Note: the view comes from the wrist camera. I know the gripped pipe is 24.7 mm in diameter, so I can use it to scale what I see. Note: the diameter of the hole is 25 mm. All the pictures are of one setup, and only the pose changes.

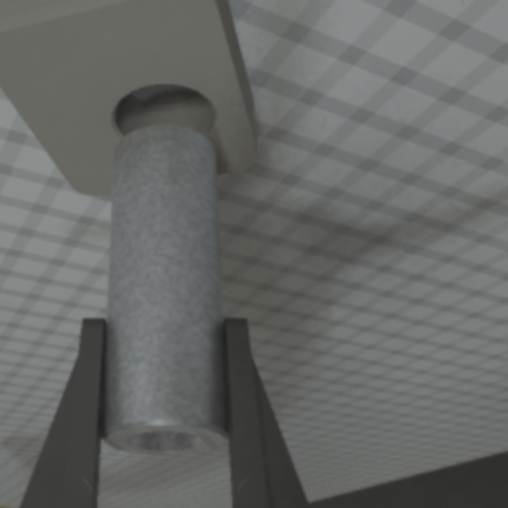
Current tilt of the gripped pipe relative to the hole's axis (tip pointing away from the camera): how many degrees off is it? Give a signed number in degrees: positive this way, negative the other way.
0

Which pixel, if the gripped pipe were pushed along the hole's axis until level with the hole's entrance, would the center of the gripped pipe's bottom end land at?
[164, 121]

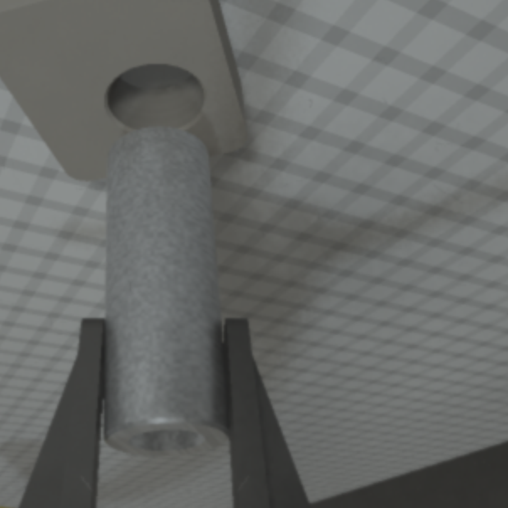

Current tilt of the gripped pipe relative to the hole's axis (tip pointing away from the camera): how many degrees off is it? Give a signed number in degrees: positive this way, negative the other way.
0

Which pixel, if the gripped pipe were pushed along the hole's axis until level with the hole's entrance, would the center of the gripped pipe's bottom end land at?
[156, 102]

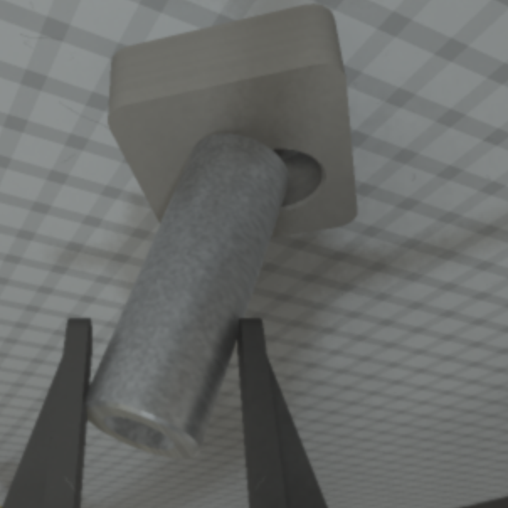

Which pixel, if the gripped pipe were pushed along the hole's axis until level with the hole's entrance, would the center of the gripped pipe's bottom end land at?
[237, 156]

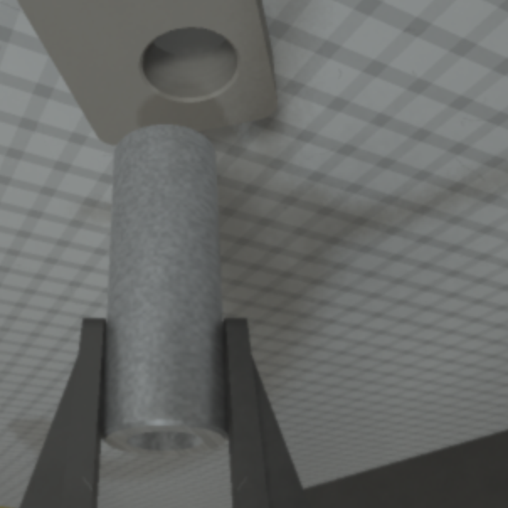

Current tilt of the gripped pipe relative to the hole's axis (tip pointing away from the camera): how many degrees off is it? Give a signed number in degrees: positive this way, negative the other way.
0

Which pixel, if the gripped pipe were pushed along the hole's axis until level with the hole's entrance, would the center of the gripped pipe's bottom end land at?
[164, 68]
